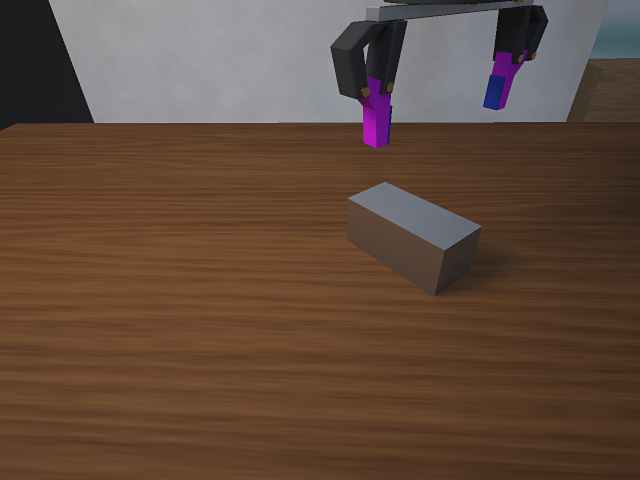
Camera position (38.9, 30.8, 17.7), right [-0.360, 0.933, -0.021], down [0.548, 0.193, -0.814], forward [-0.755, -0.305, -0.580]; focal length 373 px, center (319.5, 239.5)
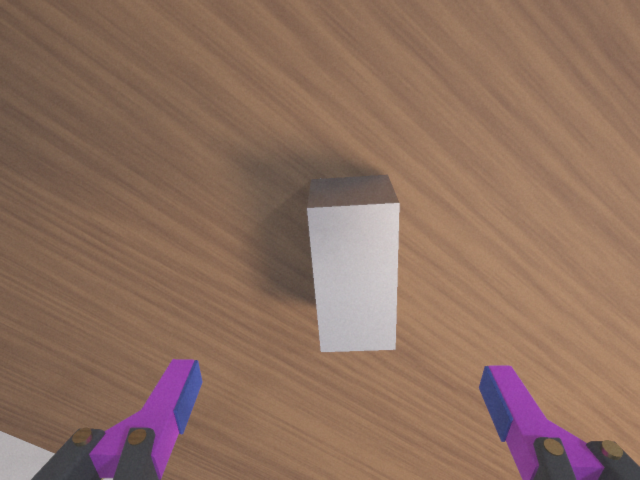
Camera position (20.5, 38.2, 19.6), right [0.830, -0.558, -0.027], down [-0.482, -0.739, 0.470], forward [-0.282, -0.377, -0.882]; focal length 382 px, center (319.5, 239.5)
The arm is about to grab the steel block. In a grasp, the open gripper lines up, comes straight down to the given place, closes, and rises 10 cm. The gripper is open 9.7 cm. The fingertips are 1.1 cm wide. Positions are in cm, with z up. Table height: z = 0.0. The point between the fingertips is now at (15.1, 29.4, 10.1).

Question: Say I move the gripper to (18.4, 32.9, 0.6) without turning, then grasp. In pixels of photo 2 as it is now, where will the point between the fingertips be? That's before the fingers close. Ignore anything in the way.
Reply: (355, 161)

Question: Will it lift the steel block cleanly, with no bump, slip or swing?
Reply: No

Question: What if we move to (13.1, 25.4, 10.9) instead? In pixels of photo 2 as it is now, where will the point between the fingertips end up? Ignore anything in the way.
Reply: (354, 473)

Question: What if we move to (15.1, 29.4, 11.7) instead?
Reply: (340, 411)

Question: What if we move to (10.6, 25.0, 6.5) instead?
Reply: (310, 405)

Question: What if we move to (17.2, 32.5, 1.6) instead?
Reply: (338, 186)

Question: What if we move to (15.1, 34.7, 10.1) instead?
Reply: (242, 264)

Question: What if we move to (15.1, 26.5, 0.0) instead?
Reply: (362, 273)
